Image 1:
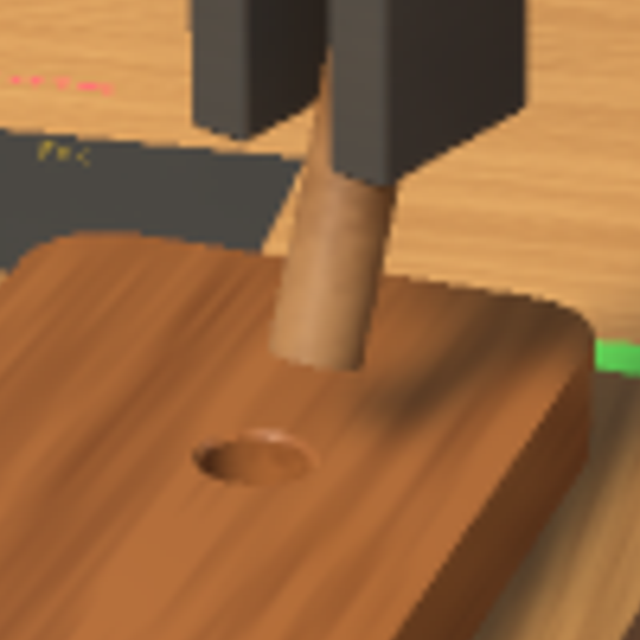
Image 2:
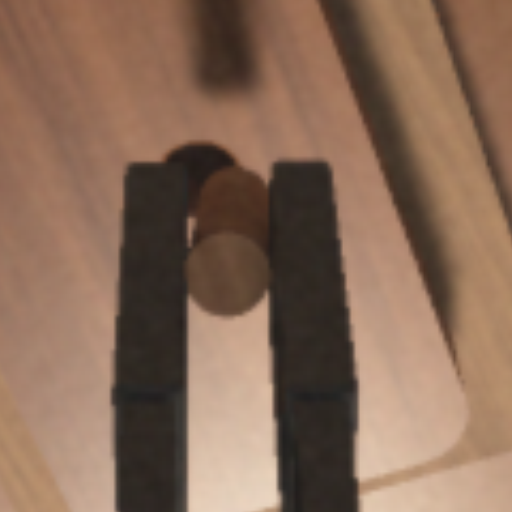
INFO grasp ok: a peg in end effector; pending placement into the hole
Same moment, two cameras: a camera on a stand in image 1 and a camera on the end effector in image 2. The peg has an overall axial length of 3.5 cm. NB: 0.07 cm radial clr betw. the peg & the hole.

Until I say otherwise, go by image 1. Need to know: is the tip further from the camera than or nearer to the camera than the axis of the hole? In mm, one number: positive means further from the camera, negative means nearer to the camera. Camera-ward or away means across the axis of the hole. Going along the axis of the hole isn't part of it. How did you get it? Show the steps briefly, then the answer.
Image 1: tip at (314, 359), hole at (255, 457)
Image 2: tip at (235, 201), hole at (199, 179)
Let g be the gap along the axis, d the offset away from image 1's camera, and s the offset to the right in image 1
s ≈ 4.7 mm
In image 1 it looks 8.2 mm out along the axis: 0.9 g + 0.44 d = 8.2
In image 2 it looks 2.5 mm out along the axis: 0.5 g - 0.69 d - 0.53 s = 2.5
Solving: g = 9.3 mm, d = -0.5 mm
=> -0.5
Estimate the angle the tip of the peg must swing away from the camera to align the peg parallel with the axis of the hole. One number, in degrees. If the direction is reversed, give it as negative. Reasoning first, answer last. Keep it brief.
If it were straight, the peg would be seen about 65° from end-on
It's seen about 82° from end-on
Its rear end leans 82 - 65 = 17° further from the camera, so its tip points nearer to the camera
=> +17
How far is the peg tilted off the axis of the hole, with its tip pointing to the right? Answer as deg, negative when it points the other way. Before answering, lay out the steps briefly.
Tip at (314, 359)
10 mm back along its center line: (338, 241)
If it were straight, that would be at (317, 249)
The difference has a component of 20.7 px to the right
At about 12.19 px/mm, that's 20.7 / 12.19 = 1.7 mm
Its rear end leans asin(1.7 / 10) = 10° that way, so its tip points to the left
=> -10
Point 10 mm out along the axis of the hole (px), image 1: (258, 349)
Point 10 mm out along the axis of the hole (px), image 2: (199, 224)
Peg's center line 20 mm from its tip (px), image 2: (231, 240)
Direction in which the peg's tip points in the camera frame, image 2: [0.05, -0.13, 0.99]
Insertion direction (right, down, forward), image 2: [0.00, -0.45, 0.89]
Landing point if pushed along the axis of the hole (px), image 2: (233, 160)
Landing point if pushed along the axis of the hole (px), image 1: (311, 461)
